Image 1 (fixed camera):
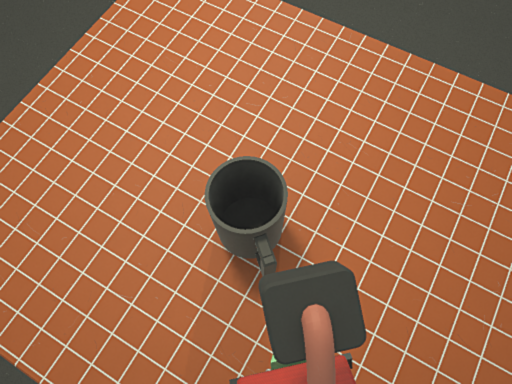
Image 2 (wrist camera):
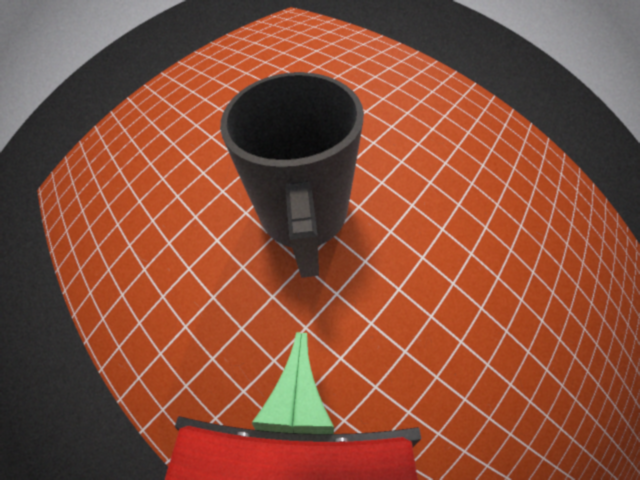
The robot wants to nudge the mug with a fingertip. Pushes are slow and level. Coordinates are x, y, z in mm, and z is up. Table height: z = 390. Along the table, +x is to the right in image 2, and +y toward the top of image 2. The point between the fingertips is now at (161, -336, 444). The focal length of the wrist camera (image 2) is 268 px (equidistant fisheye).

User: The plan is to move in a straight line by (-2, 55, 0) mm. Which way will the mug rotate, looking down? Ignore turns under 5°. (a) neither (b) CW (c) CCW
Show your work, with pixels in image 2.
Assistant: The push goes from (302, 339) to (300, 239).
In image 2, it goes mostly up.
The center of mass is at (299, 182). Projected to the push's height, it's at (298, 175).
The push's line passes through the center of mass.
Pushing up, through the center of mass, slides it with almost no turn.
Answer: a

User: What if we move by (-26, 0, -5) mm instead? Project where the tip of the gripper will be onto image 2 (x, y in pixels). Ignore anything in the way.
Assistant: (255, 337)
